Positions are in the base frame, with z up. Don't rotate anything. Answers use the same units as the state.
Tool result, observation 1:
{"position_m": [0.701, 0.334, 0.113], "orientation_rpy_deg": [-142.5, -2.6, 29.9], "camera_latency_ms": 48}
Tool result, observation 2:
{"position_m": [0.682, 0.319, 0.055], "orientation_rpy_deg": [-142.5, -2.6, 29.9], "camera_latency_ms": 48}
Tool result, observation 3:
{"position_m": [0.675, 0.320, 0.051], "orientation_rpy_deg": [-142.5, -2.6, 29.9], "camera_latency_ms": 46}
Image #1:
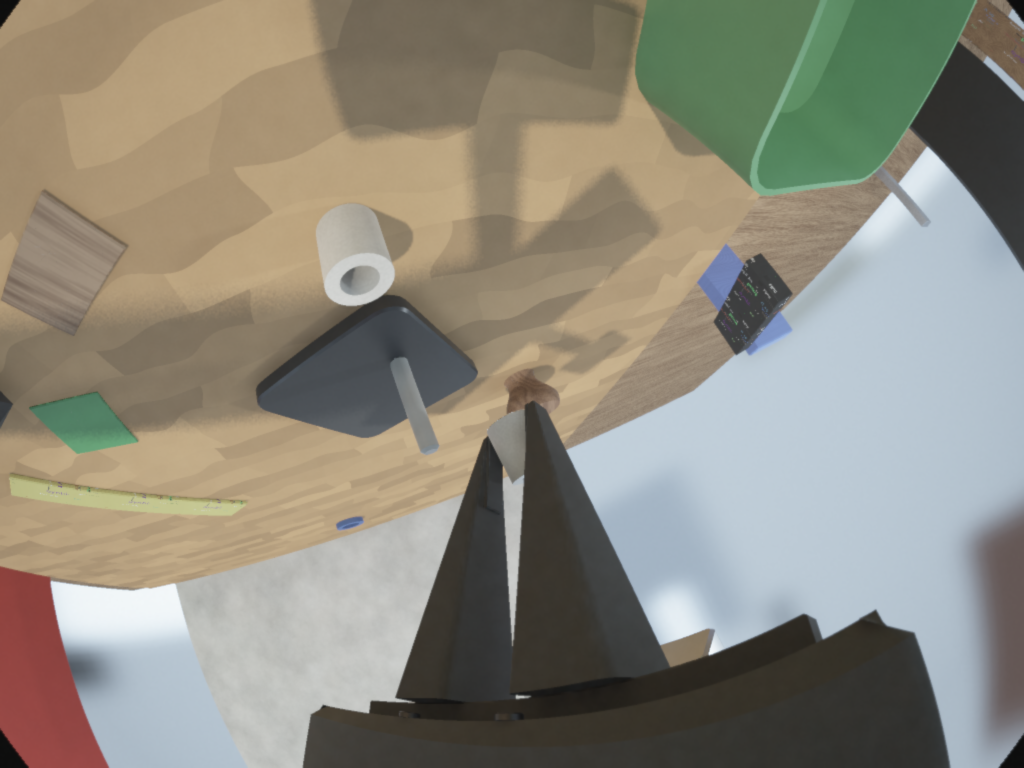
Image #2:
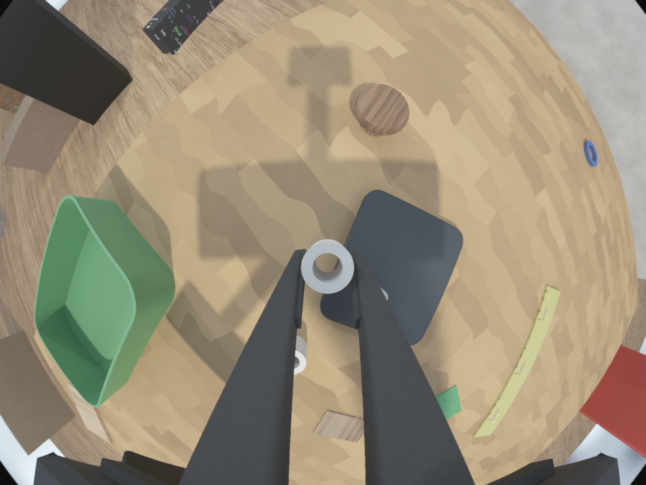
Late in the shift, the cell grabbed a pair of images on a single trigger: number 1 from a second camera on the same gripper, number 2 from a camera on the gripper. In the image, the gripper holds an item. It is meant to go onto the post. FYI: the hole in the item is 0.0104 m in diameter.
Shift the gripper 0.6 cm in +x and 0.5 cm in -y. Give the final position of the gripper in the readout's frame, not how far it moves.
[0.681, 0.315, 0.051]
